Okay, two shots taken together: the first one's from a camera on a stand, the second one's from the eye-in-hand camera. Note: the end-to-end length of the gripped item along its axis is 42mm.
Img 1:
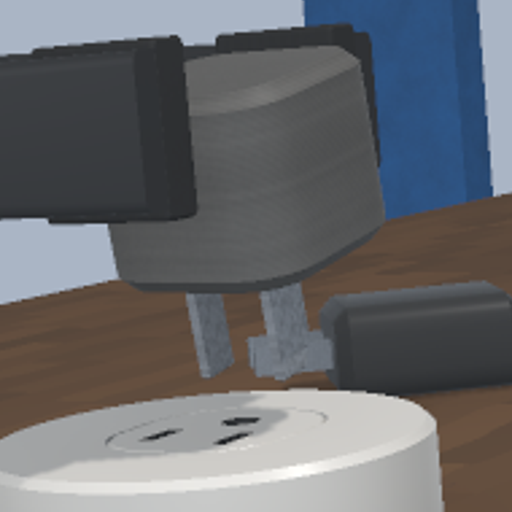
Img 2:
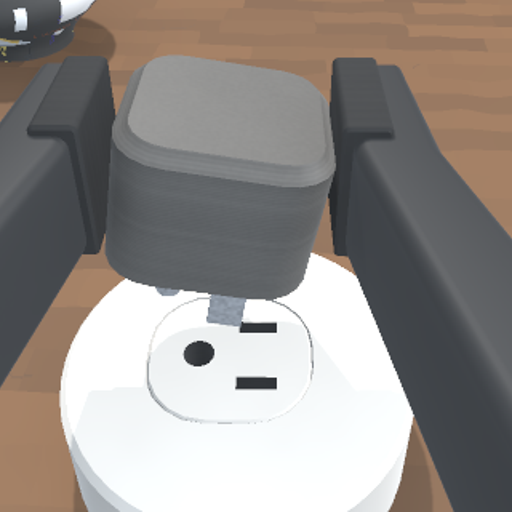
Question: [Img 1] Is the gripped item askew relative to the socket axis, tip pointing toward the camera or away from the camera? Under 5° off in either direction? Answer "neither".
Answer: Away

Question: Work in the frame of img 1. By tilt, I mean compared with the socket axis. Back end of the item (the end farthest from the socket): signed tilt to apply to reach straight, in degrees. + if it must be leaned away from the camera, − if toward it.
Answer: 8.3°

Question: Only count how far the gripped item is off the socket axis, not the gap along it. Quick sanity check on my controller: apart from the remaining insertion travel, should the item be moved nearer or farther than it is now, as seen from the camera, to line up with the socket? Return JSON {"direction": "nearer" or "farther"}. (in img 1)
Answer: {"direction": "nearer"}

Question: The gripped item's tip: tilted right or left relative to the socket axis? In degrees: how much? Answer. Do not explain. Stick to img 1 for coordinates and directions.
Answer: Right, 5.3°

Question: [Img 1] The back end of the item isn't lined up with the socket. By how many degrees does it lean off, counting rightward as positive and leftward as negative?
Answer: -5.3°

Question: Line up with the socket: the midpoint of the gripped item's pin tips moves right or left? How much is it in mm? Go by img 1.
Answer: Left, 9.0 mm

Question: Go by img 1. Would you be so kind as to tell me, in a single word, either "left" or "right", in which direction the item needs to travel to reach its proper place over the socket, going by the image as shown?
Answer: left
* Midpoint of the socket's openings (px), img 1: (217,429)
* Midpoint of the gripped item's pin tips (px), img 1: (274,360)
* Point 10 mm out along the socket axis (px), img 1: (211,360)
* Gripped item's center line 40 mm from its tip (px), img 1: (224,90)
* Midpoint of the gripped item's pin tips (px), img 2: (198,293)
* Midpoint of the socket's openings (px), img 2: (230,353)
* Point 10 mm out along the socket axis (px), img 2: (228,317)
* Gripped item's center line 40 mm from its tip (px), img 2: (228,118)
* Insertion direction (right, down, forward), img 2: [0.00, 0.83, 0.56]
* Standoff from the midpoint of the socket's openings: 9.0 mm
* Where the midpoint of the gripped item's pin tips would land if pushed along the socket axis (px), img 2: (201,325)
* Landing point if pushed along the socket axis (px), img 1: (279,422)

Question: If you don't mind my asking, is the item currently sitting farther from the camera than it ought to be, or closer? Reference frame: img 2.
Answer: farther

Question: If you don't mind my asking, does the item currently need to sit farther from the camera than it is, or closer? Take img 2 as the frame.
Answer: closer
